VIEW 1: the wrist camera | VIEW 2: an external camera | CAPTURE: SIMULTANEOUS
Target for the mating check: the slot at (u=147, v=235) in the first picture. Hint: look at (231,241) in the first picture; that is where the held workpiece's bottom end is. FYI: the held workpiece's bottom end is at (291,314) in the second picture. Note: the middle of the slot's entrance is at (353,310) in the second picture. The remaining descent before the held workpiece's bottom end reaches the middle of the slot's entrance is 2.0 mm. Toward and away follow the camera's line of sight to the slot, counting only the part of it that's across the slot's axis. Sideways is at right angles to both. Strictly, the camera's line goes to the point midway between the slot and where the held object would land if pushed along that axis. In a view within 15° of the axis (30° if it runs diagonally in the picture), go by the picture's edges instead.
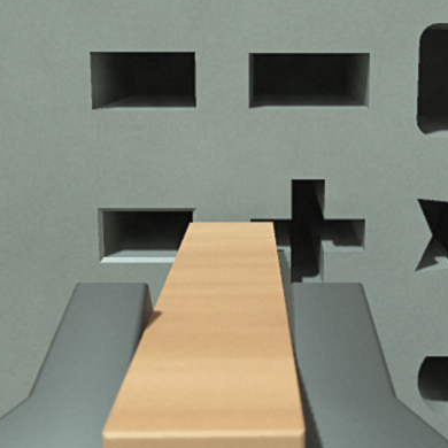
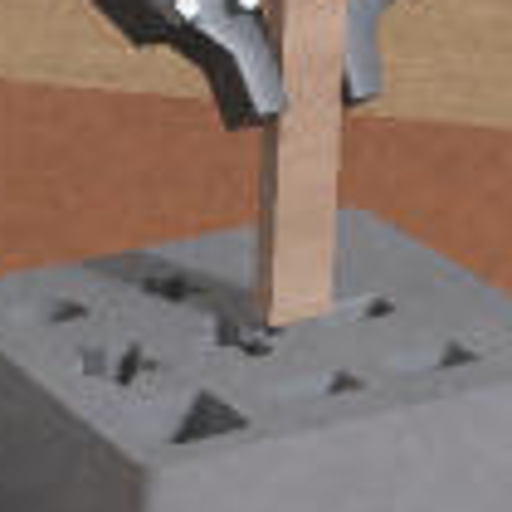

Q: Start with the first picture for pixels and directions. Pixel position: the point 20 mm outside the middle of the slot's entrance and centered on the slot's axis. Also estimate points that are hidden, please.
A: (127,267)
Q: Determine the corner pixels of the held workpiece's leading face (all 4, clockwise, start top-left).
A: (190,222), (272,221), (272,259), (190,260)
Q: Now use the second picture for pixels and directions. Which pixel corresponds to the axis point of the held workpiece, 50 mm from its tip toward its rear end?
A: (301,107)
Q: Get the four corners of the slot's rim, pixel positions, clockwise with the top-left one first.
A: (310,309), (374,295), (397,310), (332,324)
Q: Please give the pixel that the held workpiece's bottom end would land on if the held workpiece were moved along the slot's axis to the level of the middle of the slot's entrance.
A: (291,322)
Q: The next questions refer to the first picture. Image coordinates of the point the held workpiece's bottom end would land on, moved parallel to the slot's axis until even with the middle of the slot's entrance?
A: (232,238)
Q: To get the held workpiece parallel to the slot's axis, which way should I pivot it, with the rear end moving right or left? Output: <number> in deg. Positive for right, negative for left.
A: 0
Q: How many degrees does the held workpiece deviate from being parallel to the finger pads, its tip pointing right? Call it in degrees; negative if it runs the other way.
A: -1
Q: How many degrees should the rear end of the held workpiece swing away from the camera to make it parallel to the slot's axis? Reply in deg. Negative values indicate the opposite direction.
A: +3
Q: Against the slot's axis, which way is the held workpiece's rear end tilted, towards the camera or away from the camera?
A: towards
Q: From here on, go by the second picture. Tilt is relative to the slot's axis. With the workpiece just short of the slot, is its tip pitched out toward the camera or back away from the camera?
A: Back away from the camera
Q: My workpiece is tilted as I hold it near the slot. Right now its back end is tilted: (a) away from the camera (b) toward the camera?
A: b
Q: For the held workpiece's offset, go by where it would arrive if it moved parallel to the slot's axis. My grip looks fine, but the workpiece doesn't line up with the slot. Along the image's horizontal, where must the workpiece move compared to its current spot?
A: To the right of it.
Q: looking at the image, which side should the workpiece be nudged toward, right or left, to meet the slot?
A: right
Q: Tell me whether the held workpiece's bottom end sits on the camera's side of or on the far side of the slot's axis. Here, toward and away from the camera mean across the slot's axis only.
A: camera's side
